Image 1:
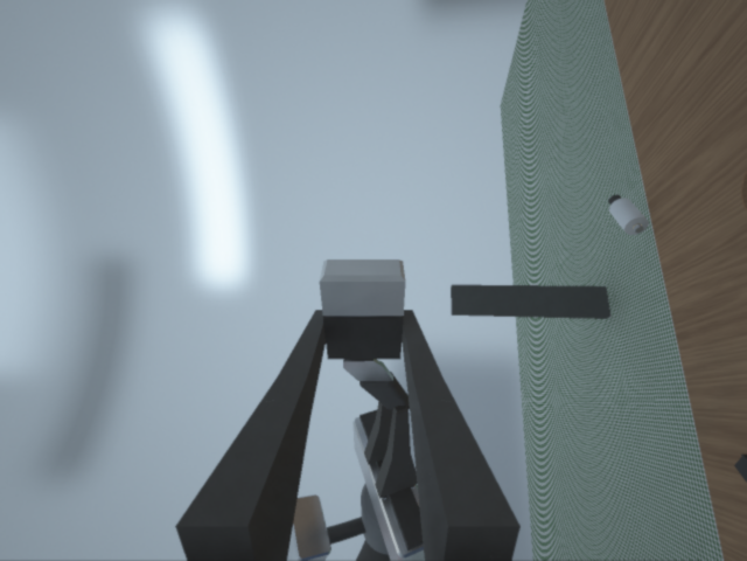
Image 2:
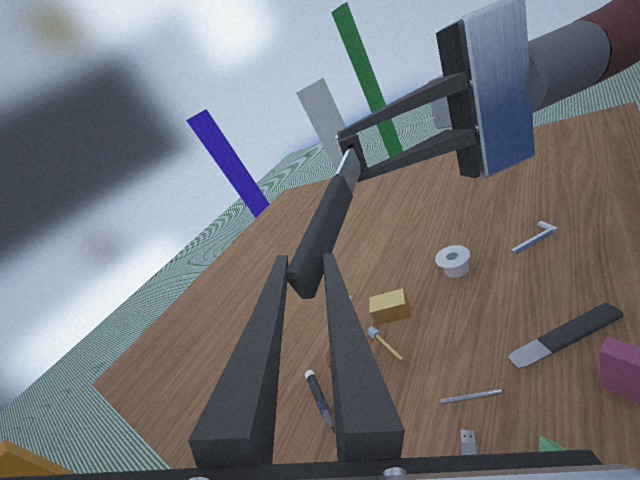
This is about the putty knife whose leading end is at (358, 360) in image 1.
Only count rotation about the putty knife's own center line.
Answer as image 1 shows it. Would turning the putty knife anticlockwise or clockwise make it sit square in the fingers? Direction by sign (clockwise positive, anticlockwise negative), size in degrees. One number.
-28.3
